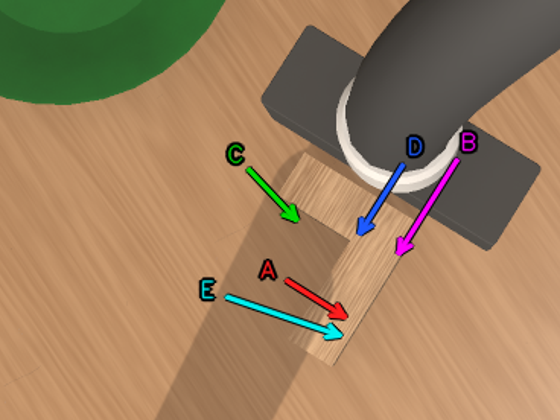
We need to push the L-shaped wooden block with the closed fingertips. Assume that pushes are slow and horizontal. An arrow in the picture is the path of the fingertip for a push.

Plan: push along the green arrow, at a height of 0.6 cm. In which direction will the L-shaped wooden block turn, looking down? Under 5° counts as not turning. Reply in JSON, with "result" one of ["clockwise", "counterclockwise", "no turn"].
{"result": "no turn"}
